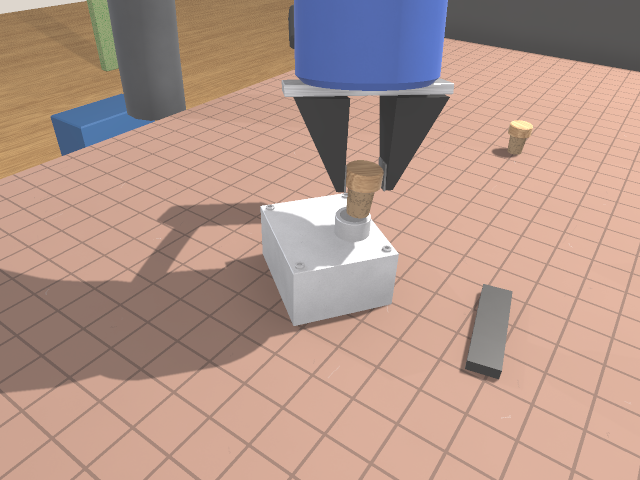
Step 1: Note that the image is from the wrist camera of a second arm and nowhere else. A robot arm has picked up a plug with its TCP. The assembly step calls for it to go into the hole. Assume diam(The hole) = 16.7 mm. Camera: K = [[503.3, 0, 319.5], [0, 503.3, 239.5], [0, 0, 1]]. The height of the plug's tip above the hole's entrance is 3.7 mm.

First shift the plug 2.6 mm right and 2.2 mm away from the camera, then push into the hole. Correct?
No. That move goes the wrong way. Tilt the plug's rear end 3.8° left, pivoting on its leading end. Shift the plug 2.6 mm left and 2.2 mm away from the camera. Then guide it straight in.
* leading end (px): (357, 212)
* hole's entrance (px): (353, 215)
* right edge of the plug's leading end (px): (369, 213)
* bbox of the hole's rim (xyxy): [339, 208, 366, 222]
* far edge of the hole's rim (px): (353, 208)
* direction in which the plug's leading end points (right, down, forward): [-0.09, 0.82, 0.57]
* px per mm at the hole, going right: 1.6
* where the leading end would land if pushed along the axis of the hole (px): (357, 217)
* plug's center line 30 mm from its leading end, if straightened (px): (361, 168)
